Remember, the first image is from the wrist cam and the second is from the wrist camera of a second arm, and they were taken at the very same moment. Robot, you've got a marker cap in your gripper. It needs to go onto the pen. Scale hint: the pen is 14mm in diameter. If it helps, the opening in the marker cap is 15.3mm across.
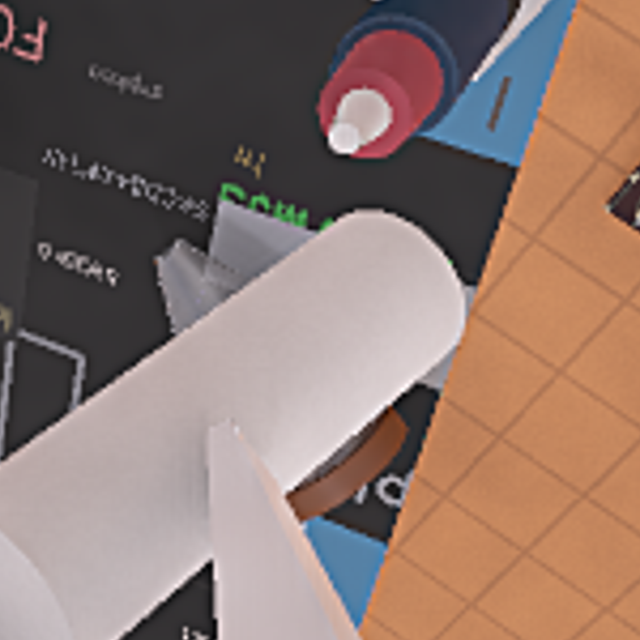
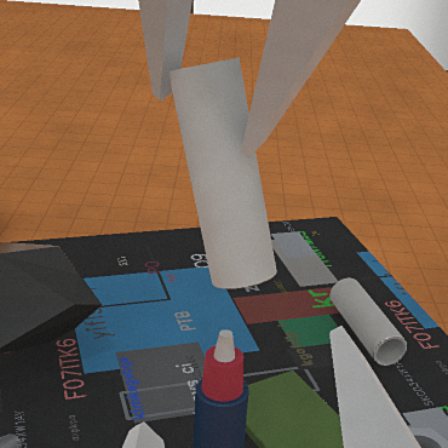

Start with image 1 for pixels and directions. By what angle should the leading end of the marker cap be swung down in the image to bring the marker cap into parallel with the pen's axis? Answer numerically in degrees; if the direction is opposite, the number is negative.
7
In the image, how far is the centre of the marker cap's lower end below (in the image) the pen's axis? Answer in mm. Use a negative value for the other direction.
2.8
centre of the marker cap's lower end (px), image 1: (392, 286)
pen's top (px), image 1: (344, 138)
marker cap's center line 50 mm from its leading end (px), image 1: (64, 545)
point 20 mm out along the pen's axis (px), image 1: (292, 202)
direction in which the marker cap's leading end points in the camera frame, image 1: [0.69, -0.48, 0.54]
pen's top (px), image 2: (226, 333)
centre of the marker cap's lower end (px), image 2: (244, 277)
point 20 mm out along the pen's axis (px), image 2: (229, 279)
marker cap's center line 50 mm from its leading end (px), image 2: (209, 96)
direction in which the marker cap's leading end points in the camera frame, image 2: [0.18, 0.93, 0.31]
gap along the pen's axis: 29.3 mm
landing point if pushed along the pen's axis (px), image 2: (237, 361)
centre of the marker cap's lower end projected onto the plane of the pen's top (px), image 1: (456, 180)
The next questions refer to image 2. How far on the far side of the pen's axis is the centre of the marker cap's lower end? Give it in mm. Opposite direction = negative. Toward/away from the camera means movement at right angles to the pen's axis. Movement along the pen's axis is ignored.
-14.3
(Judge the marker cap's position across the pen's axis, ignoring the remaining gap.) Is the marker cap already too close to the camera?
Yes
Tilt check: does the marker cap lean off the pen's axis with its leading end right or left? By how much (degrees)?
right, 15°
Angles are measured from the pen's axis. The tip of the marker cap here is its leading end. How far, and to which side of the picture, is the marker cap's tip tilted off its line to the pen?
15° to the right
